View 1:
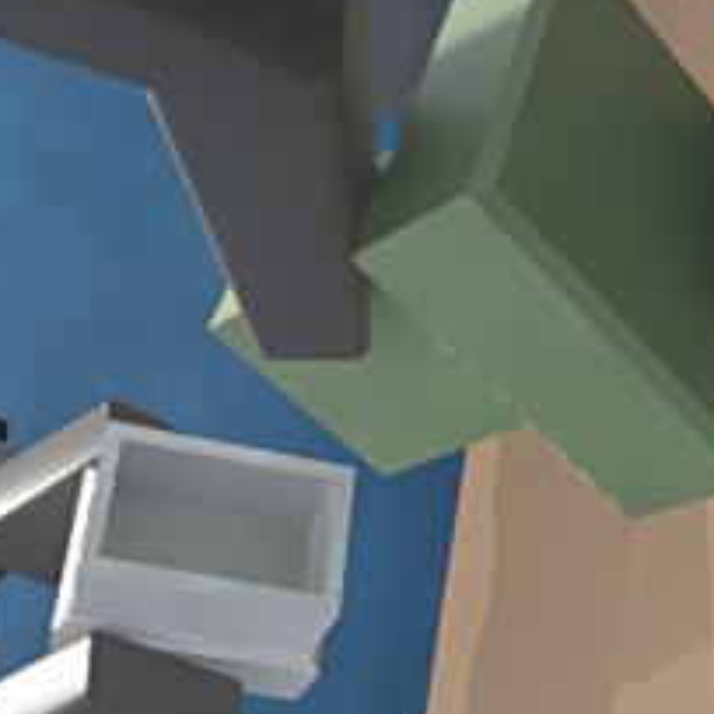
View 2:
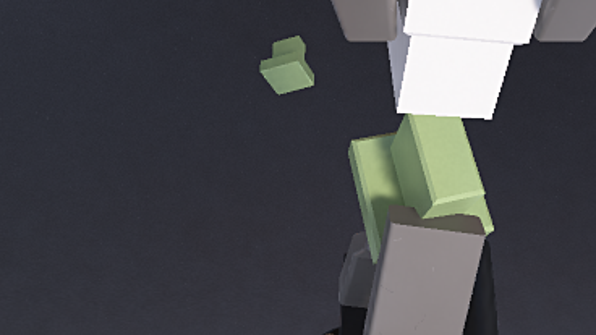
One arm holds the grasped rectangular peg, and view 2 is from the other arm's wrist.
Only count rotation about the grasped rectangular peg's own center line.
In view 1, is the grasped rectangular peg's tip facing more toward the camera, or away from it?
away
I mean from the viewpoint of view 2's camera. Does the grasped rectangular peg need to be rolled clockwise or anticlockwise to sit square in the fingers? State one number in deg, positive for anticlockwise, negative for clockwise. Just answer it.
-18.9
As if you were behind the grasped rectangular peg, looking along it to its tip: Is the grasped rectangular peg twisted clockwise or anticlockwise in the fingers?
clockwise
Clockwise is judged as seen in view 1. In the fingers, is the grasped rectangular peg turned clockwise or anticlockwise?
clockwise
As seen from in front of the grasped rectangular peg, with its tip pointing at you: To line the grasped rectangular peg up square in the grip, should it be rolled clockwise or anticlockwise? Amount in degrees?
clockwise, 18.9°
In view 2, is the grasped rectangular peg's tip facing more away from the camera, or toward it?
toward
